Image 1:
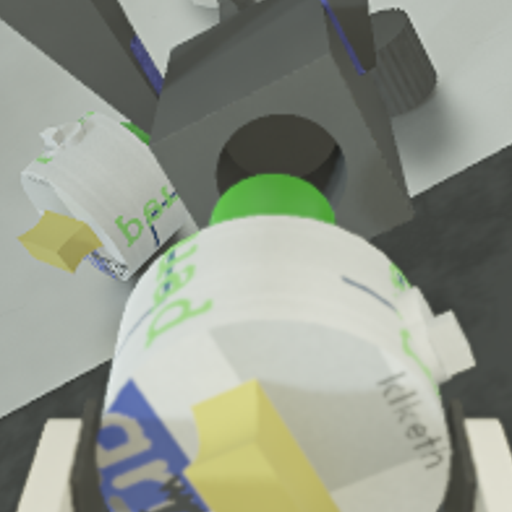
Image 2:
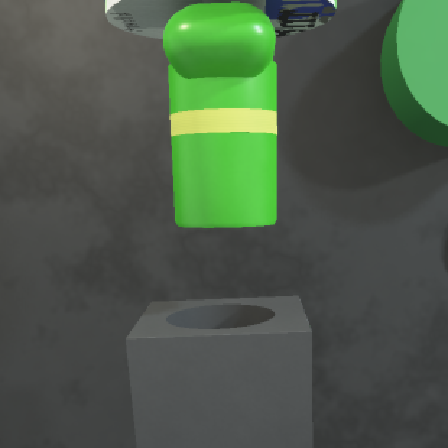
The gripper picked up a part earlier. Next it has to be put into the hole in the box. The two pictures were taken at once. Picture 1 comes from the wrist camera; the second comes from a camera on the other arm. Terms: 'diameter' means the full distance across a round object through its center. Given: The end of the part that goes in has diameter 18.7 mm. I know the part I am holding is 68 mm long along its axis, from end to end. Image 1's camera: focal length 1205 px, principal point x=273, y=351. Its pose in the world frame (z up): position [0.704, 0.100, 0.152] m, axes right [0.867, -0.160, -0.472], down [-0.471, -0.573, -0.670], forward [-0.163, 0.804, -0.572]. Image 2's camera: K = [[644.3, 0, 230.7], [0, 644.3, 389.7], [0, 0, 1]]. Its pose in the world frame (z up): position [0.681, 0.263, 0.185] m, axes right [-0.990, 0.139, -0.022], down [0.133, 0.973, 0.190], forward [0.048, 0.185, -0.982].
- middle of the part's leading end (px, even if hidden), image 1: x=273, y=228
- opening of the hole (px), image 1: x=281, y=176
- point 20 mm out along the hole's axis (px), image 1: x=283, y=228
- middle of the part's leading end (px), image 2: x=226, y=224
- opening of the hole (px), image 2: x=220, y=315
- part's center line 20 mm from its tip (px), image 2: x=223, y=107
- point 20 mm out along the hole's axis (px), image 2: x=214, y=208
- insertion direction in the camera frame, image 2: [0.05, 0.94, 0.33]
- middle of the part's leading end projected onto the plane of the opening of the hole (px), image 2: x=230, y=314
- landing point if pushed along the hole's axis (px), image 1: x=272, y=184

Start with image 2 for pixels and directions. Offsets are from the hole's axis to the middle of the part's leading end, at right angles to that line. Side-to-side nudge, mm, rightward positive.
-2 mm

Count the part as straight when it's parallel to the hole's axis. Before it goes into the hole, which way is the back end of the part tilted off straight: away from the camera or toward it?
The back end is tilted 2° away from the camera.

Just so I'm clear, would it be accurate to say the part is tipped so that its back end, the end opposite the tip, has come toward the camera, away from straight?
No

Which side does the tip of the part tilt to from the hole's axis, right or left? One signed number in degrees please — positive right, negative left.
-1

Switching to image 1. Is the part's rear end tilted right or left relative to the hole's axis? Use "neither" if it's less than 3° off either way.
neither
